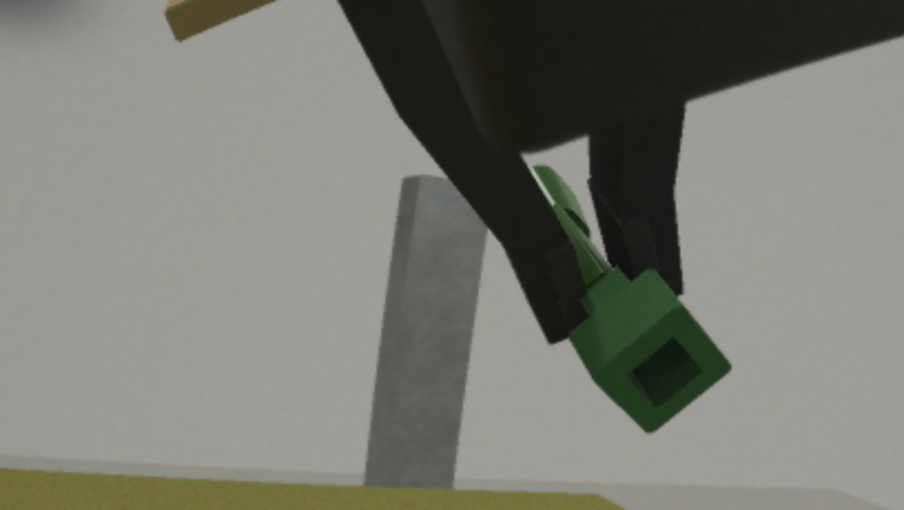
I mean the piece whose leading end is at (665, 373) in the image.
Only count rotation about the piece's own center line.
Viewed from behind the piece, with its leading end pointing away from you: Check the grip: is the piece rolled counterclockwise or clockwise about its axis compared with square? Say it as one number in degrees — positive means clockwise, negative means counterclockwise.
22
